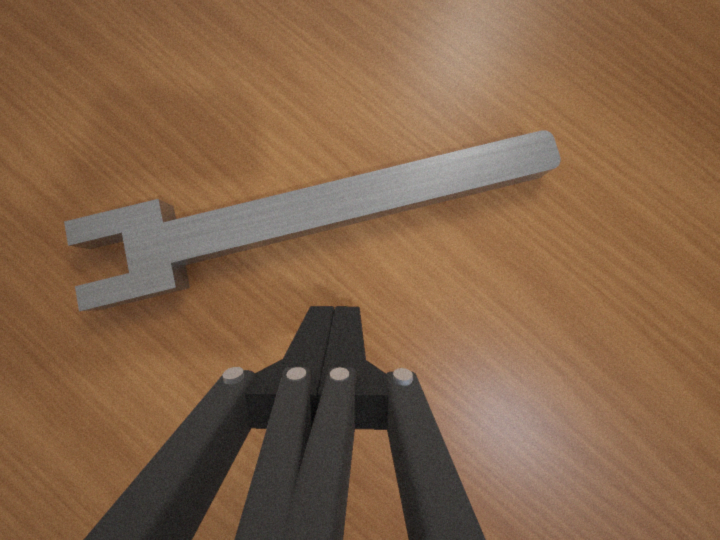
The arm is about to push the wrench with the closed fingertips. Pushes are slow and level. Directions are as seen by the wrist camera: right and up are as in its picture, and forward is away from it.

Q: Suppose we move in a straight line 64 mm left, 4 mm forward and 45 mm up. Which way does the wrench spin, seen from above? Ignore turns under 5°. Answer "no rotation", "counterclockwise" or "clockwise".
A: clockwise
